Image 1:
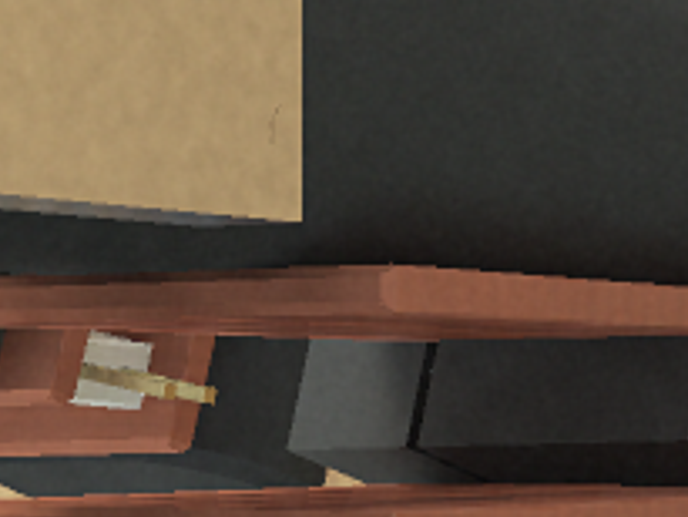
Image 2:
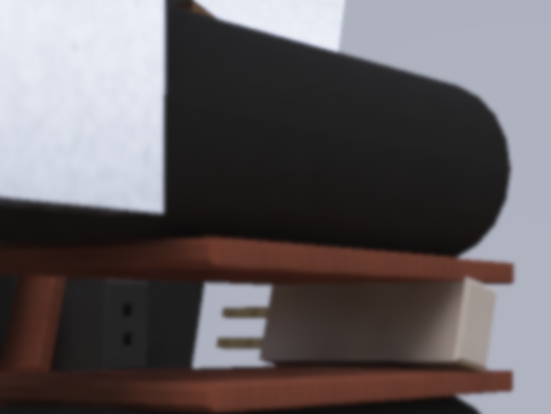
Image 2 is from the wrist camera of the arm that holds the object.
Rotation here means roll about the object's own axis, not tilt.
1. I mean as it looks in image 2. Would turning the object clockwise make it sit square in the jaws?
No

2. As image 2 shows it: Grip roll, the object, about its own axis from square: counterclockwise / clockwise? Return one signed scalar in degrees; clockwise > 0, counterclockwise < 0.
13

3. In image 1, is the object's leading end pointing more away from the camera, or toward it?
Toward
